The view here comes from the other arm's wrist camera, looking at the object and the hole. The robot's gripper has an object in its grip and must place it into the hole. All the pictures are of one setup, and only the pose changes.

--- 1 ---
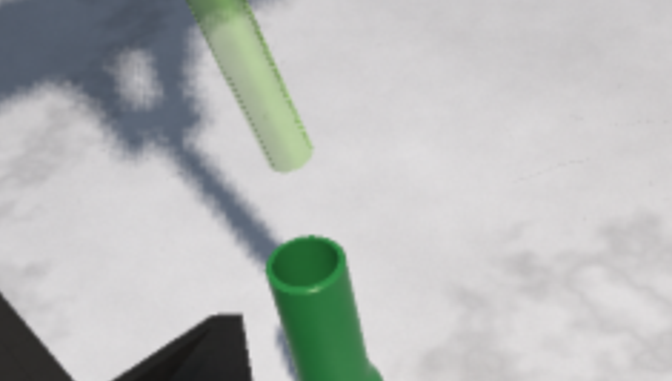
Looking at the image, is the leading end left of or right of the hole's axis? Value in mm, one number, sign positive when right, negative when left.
2

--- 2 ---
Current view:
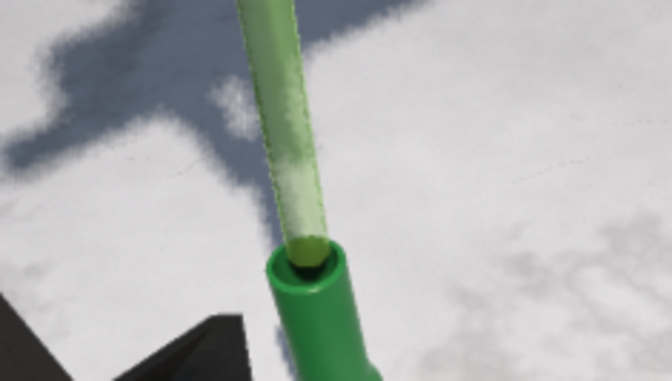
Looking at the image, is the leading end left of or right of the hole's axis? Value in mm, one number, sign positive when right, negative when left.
1

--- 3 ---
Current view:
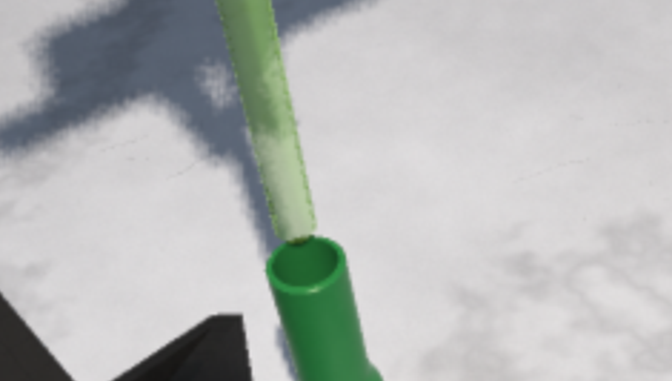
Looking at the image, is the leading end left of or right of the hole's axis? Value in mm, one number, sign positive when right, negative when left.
0

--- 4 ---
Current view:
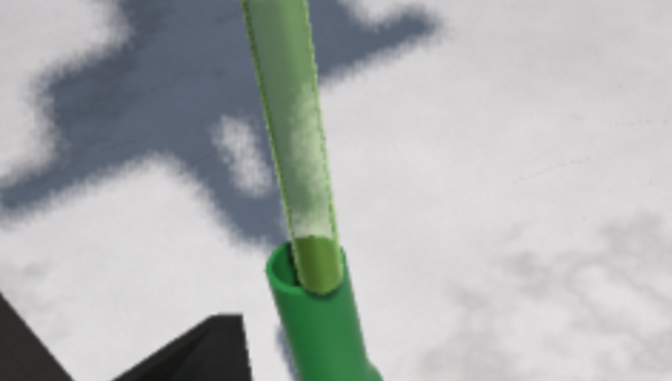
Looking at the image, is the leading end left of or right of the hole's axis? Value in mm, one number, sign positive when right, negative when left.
2

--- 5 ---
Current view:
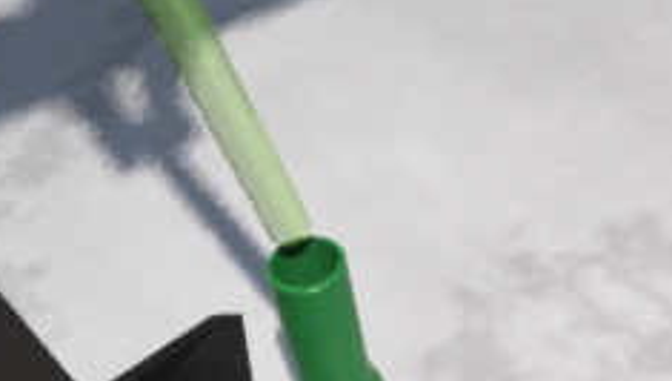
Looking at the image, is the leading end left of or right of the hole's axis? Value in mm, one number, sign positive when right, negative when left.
-1

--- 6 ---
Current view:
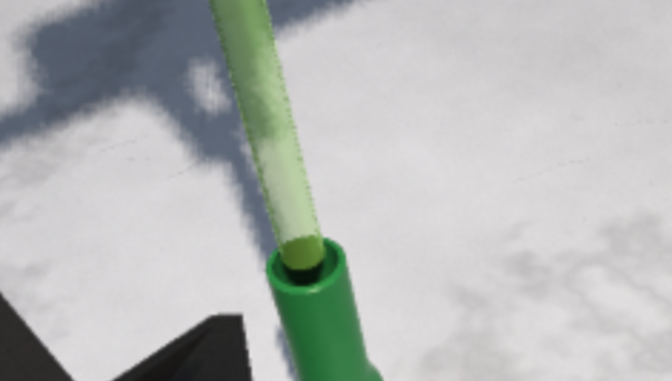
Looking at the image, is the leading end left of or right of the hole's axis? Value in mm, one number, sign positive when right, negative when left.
0

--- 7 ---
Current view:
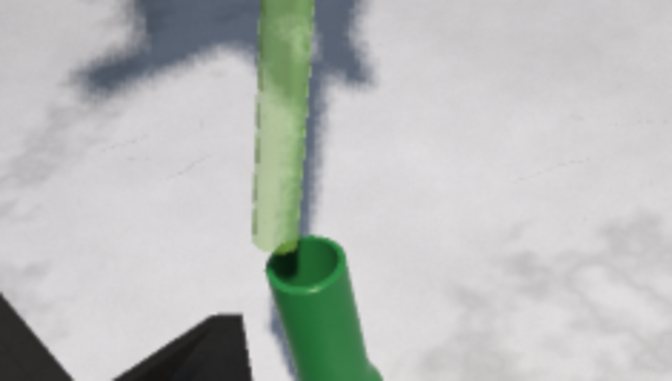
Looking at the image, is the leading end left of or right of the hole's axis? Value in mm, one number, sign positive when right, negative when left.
-4

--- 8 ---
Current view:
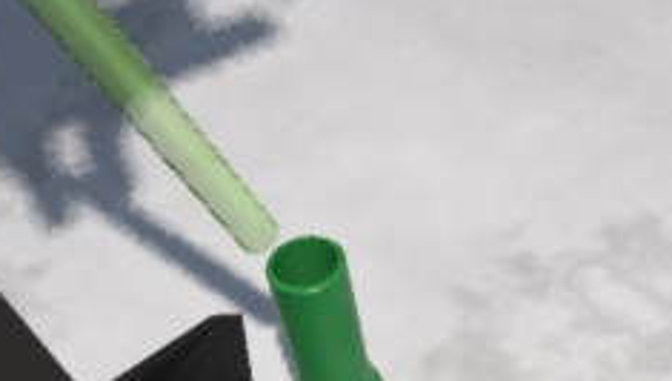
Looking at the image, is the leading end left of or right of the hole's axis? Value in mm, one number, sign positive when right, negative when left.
-7
